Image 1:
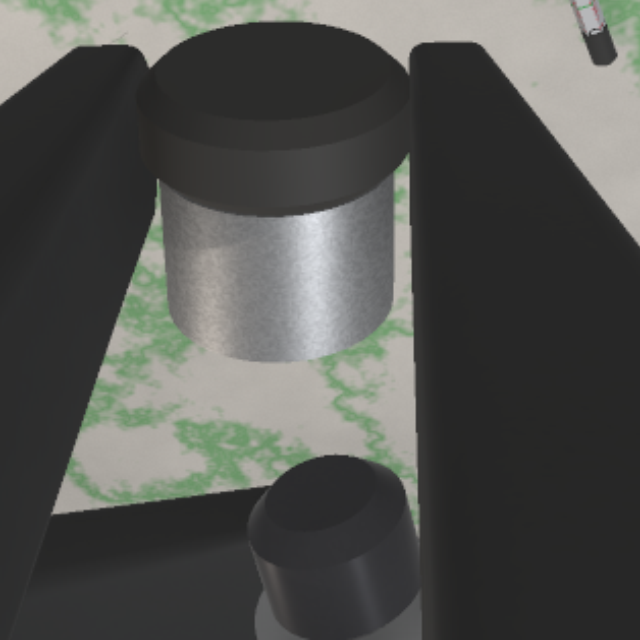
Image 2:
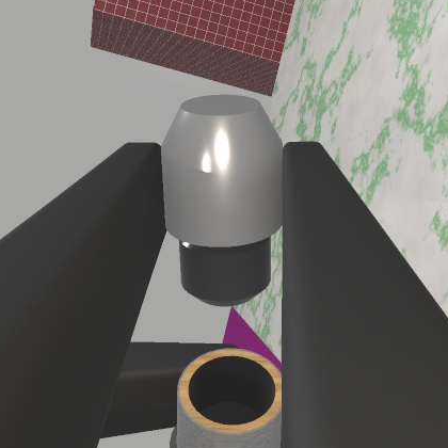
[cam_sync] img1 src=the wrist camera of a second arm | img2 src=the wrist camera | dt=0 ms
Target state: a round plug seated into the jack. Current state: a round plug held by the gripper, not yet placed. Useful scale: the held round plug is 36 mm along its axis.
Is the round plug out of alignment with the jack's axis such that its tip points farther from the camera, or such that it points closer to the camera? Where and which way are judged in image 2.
Closer
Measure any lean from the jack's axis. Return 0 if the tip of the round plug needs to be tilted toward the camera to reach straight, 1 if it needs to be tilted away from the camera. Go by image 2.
1
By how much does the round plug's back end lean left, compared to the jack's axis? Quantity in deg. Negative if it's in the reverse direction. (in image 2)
4
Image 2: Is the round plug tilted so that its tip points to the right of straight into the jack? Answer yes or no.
yes
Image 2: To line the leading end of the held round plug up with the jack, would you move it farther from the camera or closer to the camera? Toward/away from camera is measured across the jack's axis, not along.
Closer
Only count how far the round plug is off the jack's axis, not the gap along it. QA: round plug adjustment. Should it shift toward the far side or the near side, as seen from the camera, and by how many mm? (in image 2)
Near side, 3.2 mm
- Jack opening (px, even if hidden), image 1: (281, 294)
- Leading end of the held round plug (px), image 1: (320, 491)
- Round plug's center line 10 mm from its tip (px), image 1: (343, 569)
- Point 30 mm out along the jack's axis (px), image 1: (289, 535)
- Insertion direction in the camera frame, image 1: [-0.01, -0.91, -0.41]
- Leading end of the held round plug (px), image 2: (226, 290)
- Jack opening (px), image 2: (232, 388)
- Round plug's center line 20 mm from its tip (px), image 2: (223, 190)
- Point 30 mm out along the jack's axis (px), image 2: (239, 271)
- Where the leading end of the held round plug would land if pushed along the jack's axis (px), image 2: (222, 375)
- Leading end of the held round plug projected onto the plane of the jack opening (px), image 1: (316, 304)
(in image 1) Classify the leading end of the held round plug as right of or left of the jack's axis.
Right
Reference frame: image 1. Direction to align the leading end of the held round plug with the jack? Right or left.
Left
